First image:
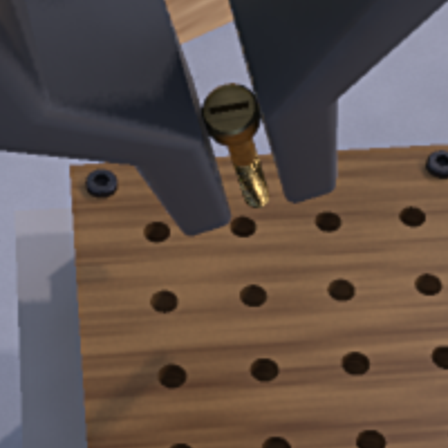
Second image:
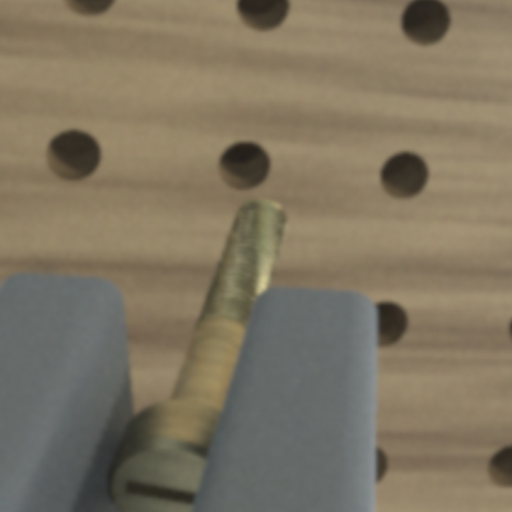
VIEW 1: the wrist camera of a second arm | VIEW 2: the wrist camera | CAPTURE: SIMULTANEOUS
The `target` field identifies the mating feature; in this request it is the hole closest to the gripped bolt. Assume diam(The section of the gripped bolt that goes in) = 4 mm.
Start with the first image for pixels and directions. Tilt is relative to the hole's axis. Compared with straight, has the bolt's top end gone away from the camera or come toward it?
Toward
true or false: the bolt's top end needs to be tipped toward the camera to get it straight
false
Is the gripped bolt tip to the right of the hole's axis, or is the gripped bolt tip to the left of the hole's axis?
left
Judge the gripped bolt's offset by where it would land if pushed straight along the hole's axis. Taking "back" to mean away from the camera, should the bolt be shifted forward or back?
forward
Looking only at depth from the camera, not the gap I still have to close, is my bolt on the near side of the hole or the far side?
It's on the far side.
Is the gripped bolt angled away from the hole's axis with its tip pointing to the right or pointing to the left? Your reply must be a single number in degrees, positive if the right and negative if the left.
10
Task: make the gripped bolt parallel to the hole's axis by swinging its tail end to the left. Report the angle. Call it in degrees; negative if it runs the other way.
-10
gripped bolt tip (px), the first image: (257, 197)
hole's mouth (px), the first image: (253, 295)
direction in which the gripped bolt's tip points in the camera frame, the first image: [0.17, 0.21, 0.96]
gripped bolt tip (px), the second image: (261, 219)
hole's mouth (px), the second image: (244, 165)
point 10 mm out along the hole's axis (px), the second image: (252, 202)
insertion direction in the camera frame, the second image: [-0.24, -0.19, 0.95]
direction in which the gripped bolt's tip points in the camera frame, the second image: [0.03, -0.41, 0.91]
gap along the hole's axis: 21 mm
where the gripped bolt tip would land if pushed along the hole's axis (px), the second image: (243, 137)
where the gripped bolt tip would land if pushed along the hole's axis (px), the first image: (249, 283)
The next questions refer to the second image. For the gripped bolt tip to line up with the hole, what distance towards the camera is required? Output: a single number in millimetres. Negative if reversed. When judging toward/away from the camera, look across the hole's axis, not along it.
-3
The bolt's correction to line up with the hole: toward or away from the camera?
Away
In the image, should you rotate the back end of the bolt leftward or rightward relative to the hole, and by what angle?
Rightward, 17°
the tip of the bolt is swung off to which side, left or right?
right
